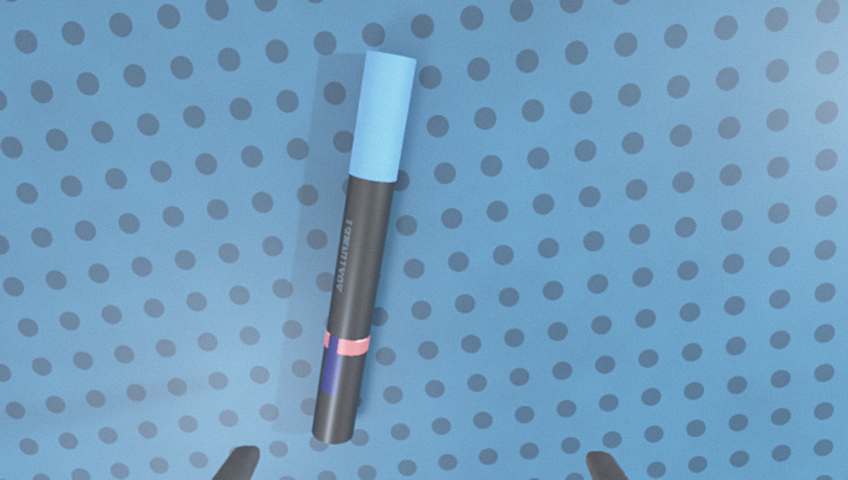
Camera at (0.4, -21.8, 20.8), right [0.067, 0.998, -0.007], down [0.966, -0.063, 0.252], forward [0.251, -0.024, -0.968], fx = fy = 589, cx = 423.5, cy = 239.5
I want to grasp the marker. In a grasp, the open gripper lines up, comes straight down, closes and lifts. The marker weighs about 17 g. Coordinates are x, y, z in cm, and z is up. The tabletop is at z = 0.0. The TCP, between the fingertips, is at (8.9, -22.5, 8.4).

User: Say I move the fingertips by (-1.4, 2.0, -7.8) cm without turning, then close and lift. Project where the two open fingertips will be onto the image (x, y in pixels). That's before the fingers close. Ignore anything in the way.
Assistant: (368, 285) and (584, 288)

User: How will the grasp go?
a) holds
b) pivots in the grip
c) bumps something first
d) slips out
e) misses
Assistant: c

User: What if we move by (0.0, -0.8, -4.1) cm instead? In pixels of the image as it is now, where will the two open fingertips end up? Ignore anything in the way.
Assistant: (270, 374) and (524, 378)
